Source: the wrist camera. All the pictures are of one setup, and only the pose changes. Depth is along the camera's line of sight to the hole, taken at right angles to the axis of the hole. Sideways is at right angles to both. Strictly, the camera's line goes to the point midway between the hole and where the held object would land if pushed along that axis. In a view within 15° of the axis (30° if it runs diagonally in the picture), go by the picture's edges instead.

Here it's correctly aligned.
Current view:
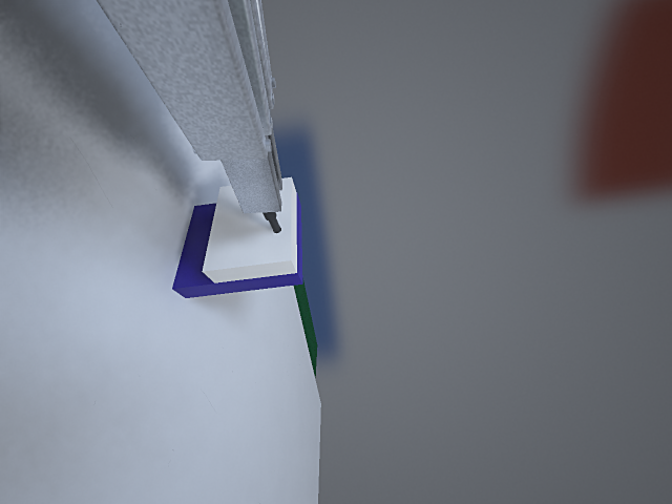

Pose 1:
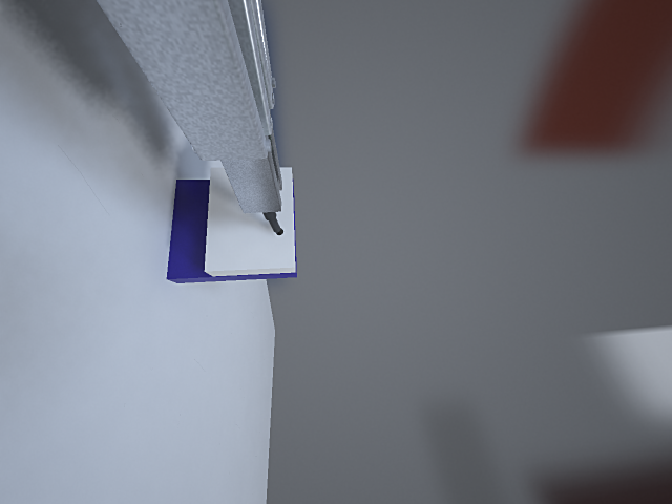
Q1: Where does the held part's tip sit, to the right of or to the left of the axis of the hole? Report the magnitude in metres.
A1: 0.0011 m left
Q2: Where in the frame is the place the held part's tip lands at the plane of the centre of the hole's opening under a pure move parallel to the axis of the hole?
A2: (277, 231)

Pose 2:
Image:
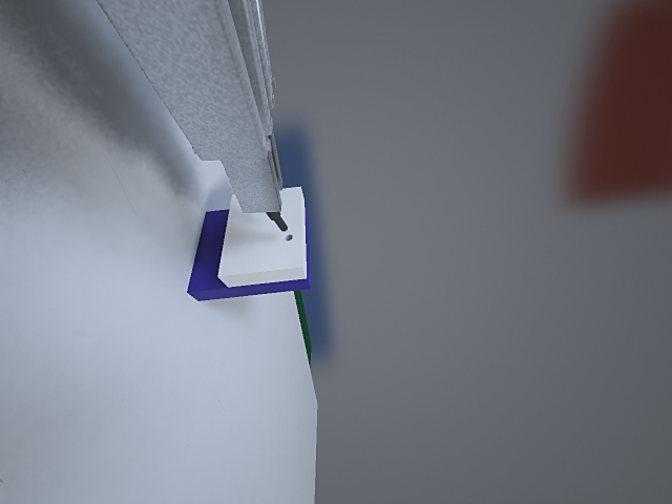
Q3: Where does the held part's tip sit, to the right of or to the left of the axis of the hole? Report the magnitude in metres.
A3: 0.0004 m left
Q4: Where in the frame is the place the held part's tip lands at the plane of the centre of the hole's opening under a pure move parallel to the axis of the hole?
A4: (288, 239)

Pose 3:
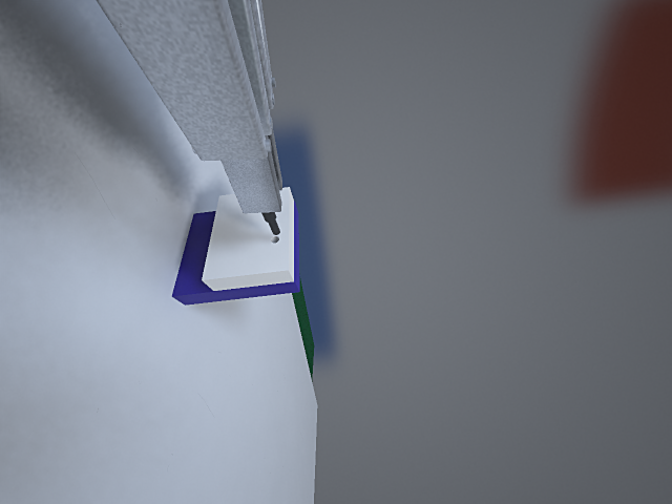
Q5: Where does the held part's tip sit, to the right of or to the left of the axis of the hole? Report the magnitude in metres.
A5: 0.0031 m right
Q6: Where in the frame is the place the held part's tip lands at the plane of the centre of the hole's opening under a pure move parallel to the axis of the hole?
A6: (279, 238)

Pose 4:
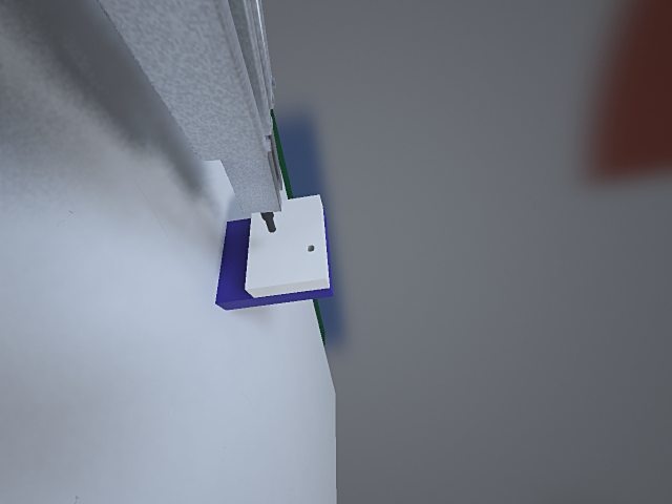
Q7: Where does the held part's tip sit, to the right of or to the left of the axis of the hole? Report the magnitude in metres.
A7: 0.0187 m left
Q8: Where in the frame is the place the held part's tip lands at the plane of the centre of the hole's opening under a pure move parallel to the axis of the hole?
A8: (281, 245)

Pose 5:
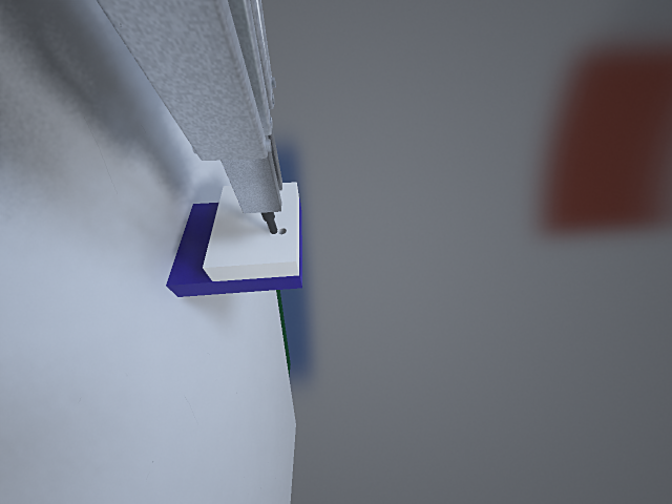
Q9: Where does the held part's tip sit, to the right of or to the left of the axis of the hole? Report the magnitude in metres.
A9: 0.0052 m left
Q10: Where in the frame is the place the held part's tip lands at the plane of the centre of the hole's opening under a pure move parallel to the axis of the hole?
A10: (274, 231)

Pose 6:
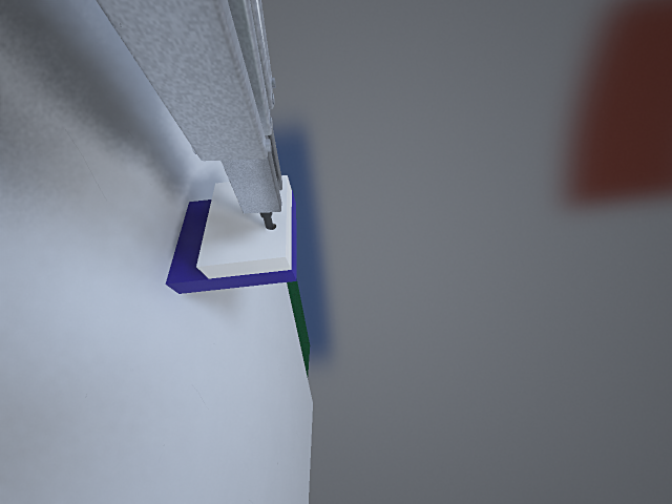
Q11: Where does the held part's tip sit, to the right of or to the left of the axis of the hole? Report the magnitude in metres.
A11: 0.0016 m left
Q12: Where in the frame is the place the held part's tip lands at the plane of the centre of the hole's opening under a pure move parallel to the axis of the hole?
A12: (269, 226)

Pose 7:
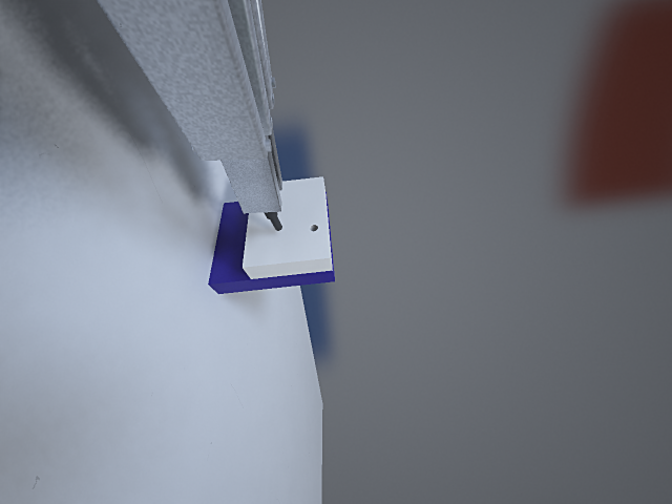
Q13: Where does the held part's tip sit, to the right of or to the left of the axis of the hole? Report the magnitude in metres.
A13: 0.0232 m left
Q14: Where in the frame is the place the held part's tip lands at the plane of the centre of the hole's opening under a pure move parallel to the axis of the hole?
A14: (280, 231)
